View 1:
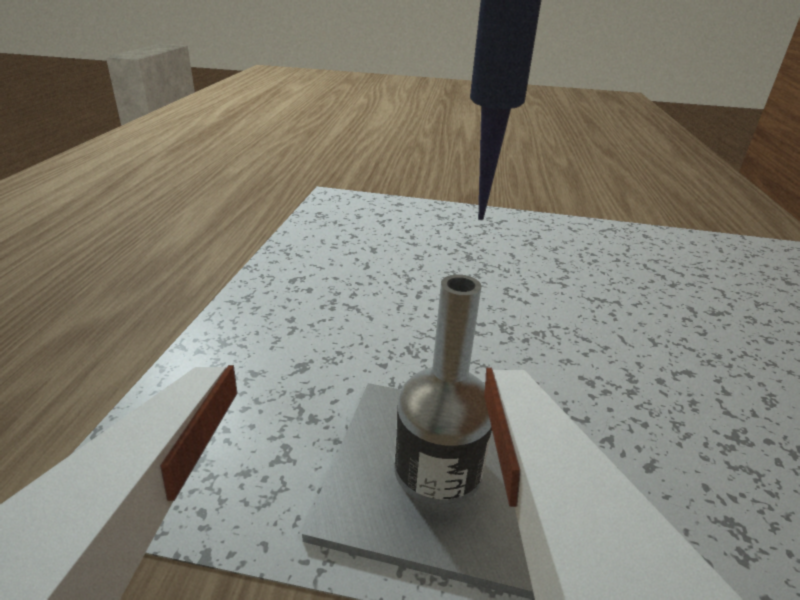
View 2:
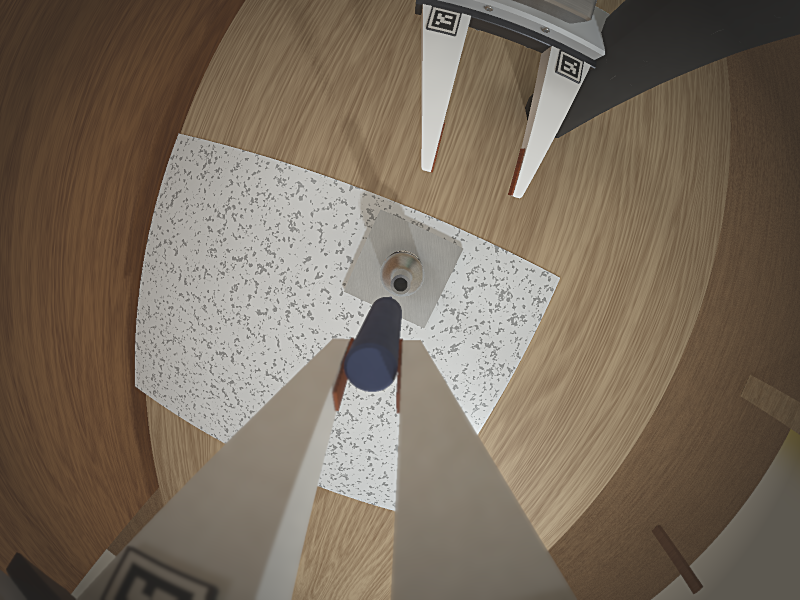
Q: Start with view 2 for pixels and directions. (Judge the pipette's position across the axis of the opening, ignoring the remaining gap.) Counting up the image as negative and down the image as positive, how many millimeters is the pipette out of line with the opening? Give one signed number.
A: +4.4 mm
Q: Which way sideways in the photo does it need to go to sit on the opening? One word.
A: right
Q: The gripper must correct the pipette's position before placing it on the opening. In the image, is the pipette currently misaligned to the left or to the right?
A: To the left
